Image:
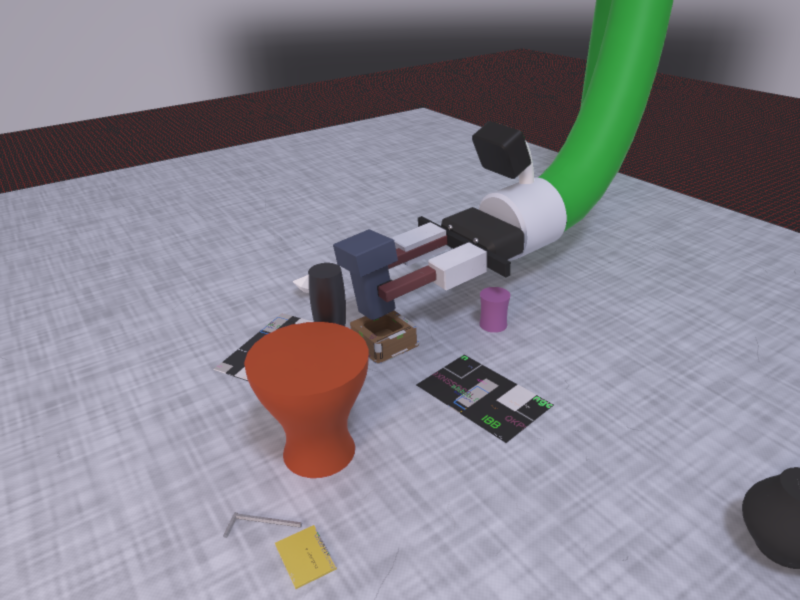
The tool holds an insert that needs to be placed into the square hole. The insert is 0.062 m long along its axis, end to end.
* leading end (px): (377, 310)
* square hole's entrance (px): (383, 324)
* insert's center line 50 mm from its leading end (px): (365, 255)
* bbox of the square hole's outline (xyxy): [361, 312, 404, 337]
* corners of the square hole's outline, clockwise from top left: (361, 323), (386, 312), (404, 325), (379, 337)
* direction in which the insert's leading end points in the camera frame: [0.16, 0.86, 0.48]
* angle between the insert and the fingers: 91.7°
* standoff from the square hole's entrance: 9.7 mm
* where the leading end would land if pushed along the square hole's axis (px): (377, 320)

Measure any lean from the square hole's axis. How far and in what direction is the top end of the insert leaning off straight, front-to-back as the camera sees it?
2.6° away from the camera

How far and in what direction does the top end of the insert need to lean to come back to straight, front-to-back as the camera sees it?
2.6° toward the camera

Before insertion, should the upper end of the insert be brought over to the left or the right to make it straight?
right

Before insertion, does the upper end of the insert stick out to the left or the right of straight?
left

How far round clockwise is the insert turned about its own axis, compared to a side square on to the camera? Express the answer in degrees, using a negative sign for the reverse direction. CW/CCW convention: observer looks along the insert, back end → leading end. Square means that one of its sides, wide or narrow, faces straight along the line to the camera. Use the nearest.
-27.8

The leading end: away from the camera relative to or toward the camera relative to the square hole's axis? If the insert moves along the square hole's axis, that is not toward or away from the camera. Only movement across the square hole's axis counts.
away

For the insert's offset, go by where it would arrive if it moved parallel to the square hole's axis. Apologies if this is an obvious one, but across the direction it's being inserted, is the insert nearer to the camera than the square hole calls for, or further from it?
further

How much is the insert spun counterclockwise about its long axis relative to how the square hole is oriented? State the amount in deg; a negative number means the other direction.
-1.4
